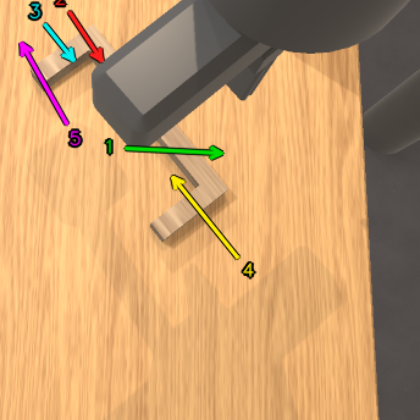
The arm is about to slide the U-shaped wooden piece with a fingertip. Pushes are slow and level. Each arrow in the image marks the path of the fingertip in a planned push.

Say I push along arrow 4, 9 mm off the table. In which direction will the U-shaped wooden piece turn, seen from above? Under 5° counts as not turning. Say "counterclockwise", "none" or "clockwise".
none
